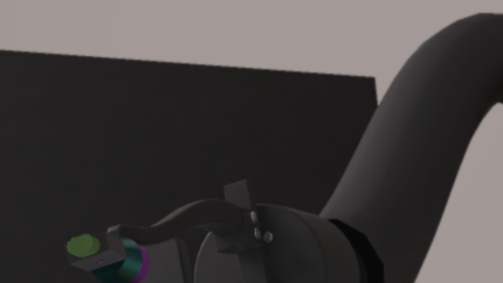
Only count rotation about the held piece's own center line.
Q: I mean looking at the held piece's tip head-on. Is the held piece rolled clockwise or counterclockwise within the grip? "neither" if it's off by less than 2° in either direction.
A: Counterclockwise
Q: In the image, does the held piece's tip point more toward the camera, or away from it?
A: Toward
